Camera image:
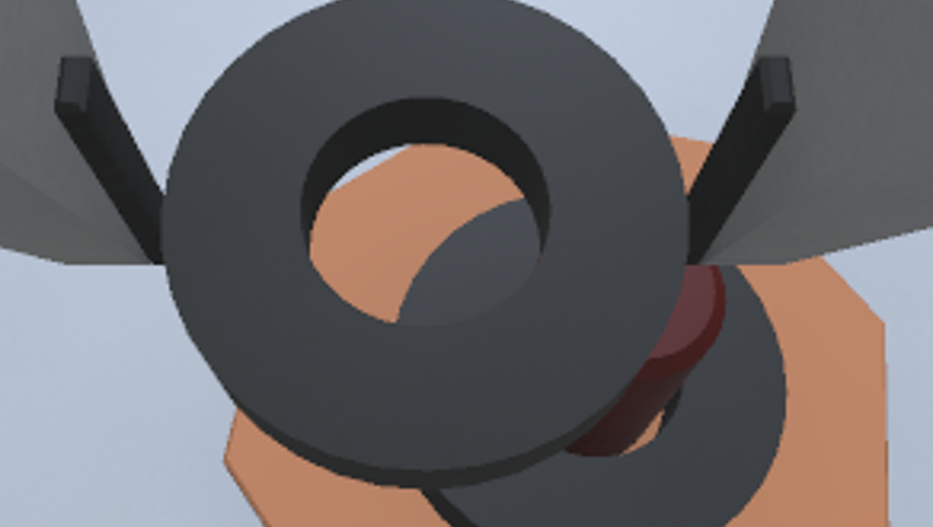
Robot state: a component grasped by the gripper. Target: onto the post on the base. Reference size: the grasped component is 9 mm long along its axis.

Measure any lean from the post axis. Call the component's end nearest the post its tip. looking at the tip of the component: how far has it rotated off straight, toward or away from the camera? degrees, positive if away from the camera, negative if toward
+5.4°
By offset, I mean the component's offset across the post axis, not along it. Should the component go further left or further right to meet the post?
right
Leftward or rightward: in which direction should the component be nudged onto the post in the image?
Rightward
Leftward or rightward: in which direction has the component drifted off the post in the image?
Leftward
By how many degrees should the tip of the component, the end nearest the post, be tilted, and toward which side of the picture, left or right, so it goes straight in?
1.5° to the left
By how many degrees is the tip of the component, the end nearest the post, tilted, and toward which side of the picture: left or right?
1.5° to the right
